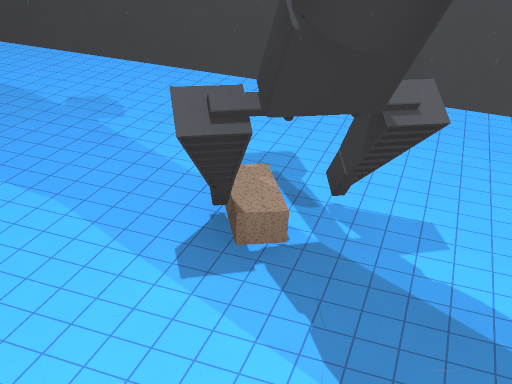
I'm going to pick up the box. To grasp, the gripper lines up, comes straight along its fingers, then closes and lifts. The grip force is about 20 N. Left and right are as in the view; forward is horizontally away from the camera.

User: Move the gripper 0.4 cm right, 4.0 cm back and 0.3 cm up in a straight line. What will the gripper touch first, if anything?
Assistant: Nothing
